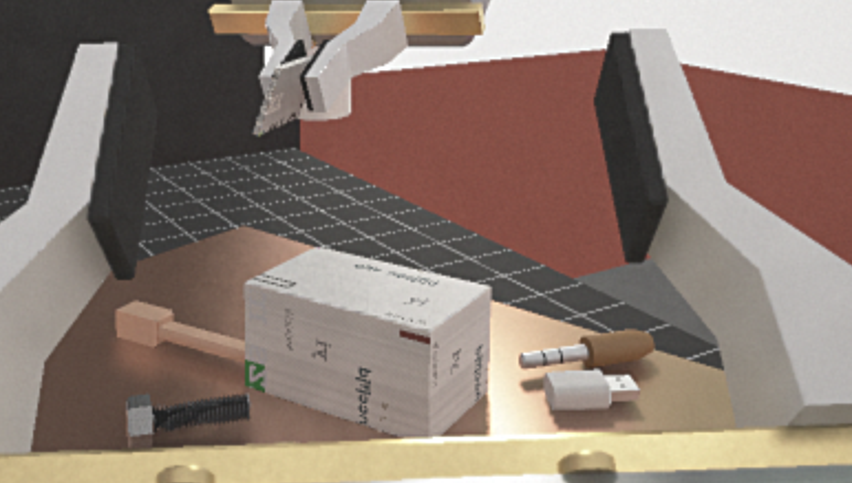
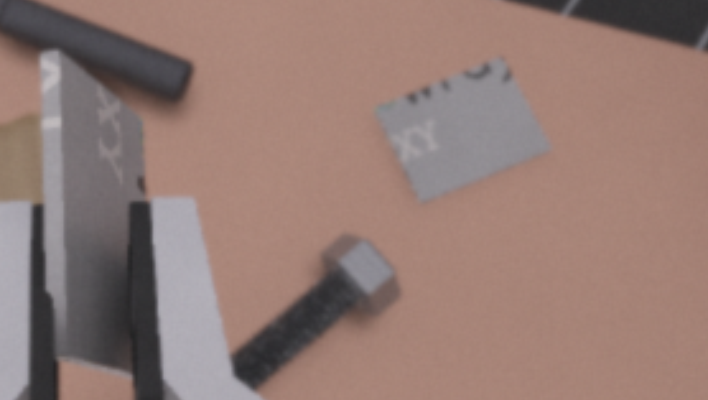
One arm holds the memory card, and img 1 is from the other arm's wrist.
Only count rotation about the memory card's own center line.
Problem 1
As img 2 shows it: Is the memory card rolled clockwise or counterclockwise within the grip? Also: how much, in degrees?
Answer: Counterclockwise, 23°
